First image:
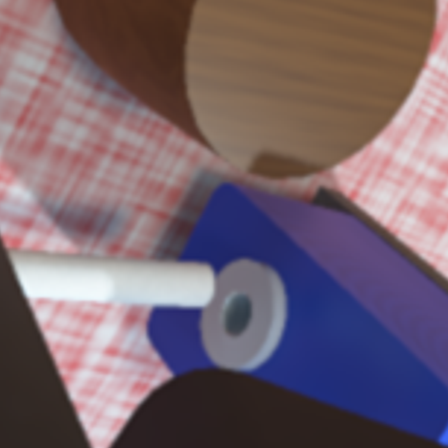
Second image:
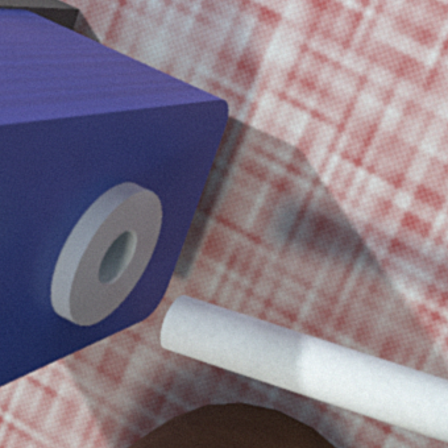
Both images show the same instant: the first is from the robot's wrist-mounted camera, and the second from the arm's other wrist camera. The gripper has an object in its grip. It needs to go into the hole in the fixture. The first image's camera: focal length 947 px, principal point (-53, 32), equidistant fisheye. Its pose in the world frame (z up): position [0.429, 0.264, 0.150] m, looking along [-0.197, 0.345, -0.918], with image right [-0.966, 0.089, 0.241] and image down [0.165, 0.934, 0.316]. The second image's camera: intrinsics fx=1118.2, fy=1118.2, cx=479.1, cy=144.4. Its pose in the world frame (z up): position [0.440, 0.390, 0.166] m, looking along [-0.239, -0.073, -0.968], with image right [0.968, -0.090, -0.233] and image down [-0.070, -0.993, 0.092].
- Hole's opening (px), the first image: (236, 314)
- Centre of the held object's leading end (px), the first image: (202, 285)
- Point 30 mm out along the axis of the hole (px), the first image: (96, 288)
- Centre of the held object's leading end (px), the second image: (175, 321)
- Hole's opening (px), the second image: (117, 258)
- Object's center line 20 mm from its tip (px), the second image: (315, 367)
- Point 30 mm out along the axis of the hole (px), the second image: (315, 355)
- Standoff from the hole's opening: 10.6 mm
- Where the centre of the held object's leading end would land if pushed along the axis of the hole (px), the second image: (106, 287)
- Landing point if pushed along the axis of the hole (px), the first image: (248, 293)

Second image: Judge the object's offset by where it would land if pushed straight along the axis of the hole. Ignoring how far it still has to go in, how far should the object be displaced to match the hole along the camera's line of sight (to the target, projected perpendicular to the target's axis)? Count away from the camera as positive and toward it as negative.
-1.7 mm

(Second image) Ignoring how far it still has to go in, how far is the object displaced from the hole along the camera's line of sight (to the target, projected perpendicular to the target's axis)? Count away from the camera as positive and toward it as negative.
+1.7 mm

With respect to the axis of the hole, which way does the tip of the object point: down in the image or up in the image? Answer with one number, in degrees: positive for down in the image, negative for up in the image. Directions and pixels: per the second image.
+8

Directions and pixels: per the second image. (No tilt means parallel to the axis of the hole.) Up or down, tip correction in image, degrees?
Up 8°

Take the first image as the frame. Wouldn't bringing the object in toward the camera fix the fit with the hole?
No

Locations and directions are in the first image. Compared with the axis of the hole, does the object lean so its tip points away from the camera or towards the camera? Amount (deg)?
5° towards
